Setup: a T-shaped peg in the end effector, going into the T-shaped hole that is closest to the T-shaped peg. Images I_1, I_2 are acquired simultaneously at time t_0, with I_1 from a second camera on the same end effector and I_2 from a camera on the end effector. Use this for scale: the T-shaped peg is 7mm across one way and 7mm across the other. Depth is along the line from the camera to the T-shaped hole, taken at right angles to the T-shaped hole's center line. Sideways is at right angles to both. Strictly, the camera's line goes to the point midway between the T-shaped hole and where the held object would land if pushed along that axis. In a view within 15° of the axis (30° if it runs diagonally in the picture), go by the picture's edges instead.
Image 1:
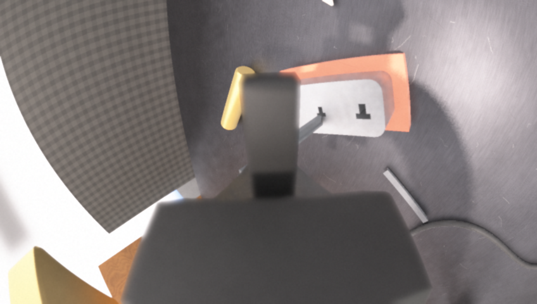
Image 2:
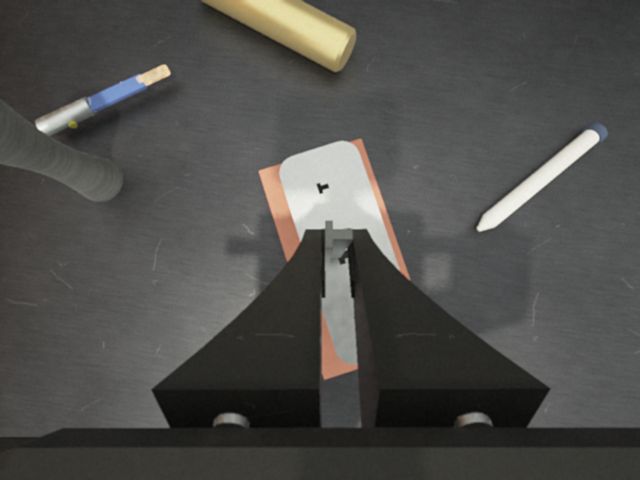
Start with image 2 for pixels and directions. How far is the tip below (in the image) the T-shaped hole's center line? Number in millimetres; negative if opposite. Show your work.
Tip at [332, 254], T-shaped hole at [345, 254]
Gap along the axis ≈ 1.4 mm
Pushed straight in, it lands at [332, 255]
Its miss has a component of 0.6 px down in the image
Scale that way ≈ 2.13 px/mm
Offset = 0.6 / 2.13 = 0.3 mm
Final answer: +0.3
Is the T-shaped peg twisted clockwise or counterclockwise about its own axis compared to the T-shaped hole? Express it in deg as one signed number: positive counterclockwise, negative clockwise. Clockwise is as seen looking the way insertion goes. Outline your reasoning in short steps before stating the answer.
Across its tip, its midline runs from [324, 255] to [339, 254]
Matched to the T-shaped hole, that would run from [325, 257] to [339, 252]
So it's rolled about 18° clockwise
Final answer: -18
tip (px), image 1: [319, 119]
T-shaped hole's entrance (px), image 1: [320, 111]
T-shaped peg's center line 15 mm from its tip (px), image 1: [309, 126]
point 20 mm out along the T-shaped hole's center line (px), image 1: [307, 120]
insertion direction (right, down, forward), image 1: [0.68, -0.47, 0.57]
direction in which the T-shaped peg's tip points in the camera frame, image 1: [0.68, -0.47, 0.57]
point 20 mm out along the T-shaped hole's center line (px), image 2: [348, 251]
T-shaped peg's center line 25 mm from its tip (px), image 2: [333, 250]
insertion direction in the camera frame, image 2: [0.01, 0.10, 0.99]
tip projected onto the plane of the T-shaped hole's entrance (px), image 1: [320, 118]
